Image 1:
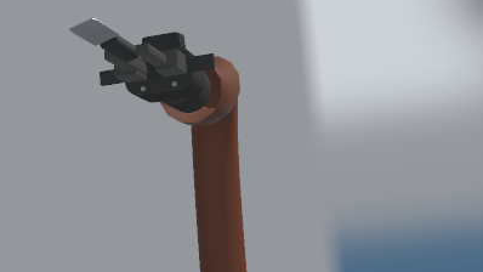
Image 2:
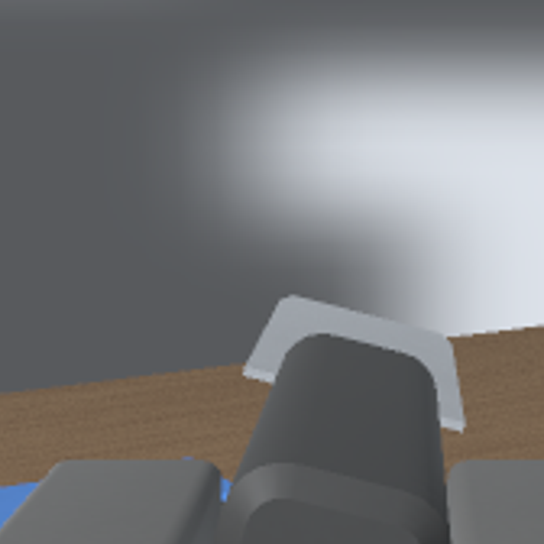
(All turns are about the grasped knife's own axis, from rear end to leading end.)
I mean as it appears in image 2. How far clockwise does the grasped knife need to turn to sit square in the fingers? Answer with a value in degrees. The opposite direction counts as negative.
-15
